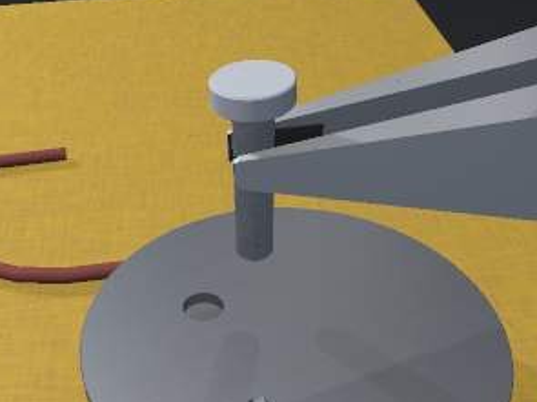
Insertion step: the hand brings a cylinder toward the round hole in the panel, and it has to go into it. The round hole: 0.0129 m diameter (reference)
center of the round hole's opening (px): (203, 306)
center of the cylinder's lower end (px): (254, 252)
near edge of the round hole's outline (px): (202, 321)
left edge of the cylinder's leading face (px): (241, 252)
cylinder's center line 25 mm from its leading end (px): (253, 182)
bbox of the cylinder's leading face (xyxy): [241, 244, 267, 260]
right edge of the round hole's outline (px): (224, 306)
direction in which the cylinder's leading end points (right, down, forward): [0.10, 0.74, 0.66]
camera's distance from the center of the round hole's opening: 21.8 cm
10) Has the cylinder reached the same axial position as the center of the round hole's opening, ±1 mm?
no
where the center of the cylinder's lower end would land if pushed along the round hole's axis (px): (253, 290)
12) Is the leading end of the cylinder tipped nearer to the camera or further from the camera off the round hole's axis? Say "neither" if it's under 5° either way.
neither
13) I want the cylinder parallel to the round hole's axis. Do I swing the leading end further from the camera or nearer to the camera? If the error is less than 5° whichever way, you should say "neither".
neither
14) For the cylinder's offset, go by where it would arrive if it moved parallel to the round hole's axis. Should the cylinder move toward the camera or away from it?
toward
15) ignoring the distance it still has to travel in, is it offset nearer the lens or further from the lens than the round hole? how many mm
further from the lens, 7.1 mm
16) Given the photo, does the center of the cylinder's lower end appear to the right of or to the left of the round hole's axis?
right
